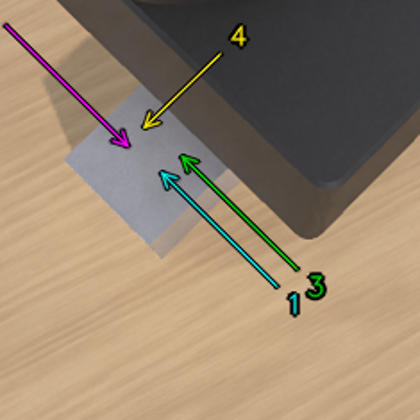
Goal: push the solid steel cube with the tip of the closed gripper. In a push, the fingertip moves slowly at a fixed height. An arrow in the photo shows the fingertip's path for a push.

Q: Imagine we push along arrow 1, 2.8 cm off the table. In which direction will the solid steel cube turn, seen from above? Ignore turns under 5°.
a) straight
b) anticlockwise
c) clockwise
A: a
